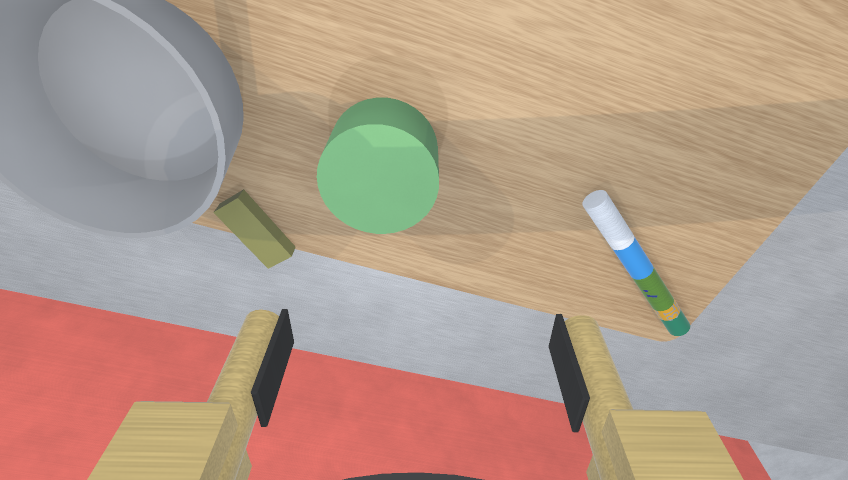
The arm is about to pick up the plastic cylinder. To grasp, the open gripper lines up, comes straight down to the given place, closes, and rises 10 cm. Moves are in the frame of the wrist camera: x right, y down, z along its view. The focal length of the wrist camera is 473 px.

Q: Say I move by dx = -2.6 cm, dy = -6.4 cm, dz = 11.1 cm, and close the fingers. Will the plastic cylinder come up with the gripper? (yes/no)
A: yes

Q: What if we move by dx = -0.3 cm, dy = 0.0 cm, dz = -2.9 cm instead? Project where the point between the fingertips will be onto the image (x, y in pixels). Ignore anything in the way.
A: [410, 349]

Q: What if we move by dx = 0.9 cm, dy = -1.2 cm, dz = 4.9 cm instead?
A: [443, 277]
